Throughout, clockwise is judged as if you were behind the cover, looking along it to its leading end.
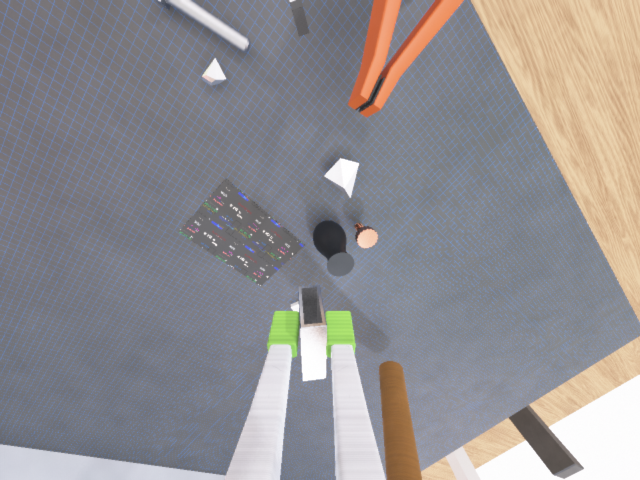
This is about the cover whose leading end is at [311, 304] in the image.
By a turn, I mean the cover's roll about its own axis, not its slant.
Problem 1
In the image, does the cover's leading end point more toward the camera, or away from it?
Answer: Toward
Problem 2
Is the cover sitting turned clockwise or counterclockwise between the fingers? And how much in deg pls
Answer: Clockwise, 6.9°
